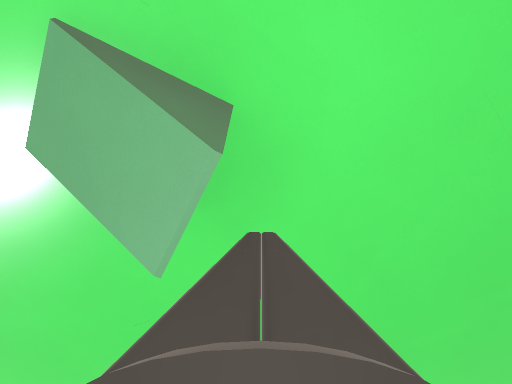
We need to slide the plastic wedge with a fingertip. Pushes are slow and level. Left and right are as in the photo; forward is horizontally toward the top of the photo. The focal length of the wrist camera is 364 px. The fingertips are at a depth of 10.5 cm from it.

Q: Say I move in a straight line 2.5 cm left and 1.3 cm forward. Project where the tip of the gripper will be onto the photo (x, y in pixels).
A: [167, 197]

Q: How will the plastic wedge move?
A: It slides along with almost no turn.

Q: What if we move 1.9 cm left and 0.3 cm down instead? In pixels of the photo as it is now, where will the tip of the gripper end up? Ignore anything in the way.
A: [197, 230]
